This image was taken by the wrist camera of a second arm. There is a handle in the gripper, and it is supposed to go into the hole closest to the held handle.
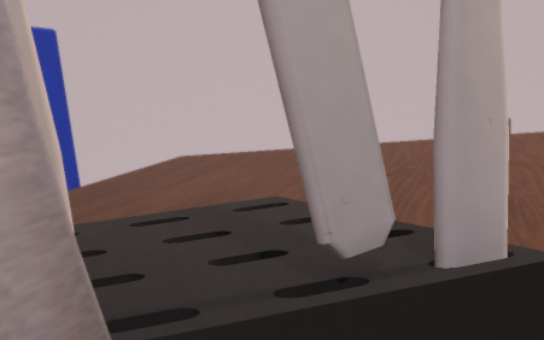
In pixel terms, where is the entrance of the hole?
[321, 287]
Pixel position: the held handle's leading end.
[361, 251]
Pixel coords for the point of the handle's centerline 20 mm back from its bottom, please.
[337, 147]
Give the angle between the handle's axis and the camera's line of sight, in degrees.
78.5 degrees
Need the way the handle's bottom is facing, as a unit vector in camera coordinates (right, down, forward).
[0.25, 0.92, 0.31]
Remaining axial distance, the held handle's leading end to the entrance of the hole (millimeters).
5.5 mm
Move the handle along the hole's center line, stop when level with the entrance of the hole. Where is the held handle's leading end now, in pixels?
[362, 278]
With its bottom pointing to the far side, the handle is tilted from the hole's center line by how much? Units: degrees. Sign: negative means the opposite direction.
0.0
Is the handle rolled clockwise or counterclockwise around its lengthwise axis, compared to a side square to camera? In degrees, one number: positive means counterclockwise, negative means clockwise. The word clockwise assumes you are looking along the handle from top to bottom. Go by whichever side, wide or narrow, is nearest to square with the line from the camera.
27.4
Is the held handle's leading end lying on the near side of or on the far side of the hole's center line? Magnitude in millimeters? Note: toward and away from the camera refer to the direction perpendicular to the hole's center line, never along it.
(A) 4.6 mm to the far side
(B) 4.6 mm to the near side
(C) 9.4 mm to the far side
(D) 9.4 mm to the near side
A
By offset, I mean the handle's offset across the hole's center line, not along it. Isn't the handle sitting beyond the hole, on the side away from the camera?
Yes
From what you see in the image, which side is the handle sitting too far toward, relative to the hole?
The right
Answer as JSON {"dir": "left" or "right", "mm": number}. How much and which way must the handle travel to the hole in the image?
{"dir": "left", "mm": 7.9}
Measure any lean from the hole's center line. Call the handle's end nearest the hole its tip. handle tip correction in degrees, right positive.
-10.1
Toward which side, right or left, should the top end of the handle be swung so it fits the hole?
right
